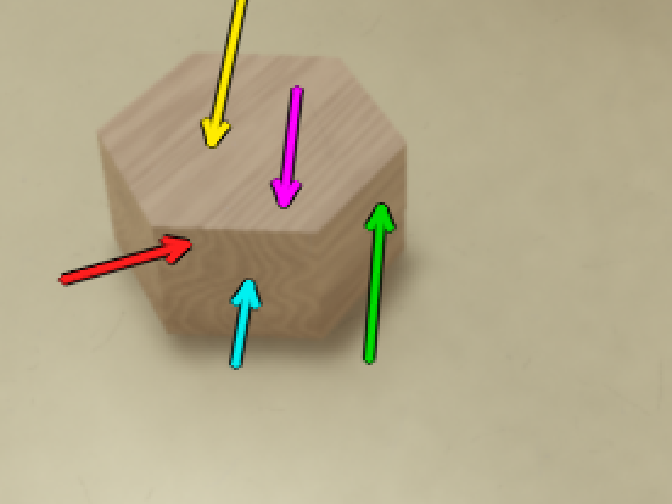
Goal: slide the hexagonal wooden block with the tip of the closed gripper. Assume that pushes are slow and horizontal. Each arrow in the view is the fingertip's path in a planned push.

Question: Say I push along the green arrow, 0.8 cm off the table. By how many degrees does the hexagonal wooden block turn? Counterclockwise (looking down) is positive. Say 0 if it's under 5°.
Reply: 21
